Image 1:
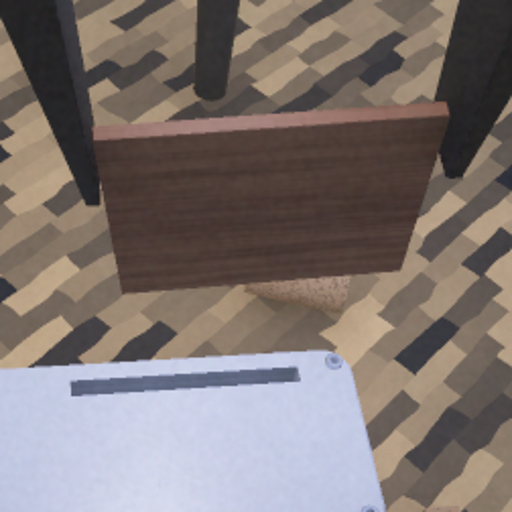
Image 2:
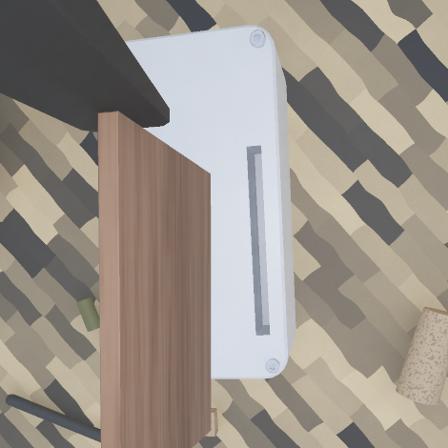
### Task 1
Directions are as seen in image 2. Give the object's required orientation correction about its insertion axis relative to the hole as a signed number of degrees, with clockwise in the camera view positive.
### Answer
-2°
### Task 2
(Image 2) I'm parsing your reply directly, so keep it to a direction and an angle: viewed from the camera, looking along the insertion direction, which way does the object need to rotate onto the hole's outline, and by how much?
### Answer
counterclockwise 2°
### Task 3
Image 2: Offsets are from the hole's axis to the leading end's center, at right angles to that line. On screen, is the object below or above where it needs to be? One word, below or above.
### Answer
below
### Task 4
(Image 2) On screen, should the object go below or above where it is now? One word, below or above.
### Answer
above
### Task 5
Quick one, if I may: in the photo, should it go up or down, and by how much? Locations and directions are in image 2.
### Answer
Up, 13.8 mm
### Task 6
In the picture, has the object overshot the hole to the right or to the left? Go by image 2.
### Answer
It has overshot to the left.
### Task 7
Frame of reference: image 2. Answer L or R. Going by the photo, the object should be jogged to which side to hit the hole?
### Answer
R
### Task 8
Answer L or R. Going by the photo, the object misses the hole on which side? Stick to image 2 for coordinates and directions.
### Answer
L
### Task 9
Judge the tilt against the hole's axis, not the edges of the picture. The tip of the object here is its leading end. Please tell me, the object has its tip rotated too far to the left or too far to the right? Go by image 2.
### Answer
Too far to the right.
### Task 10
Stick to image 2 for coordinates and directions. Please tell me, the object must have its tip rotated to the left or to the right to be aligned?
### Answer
To the left.
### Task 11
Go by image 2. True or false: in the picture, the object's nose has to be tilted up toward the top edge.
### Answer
True
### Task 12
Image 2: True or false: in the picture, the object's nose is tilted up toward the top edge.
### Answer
False
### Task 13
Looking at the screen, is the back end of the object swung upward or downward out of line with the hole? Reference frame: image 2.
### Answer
upward
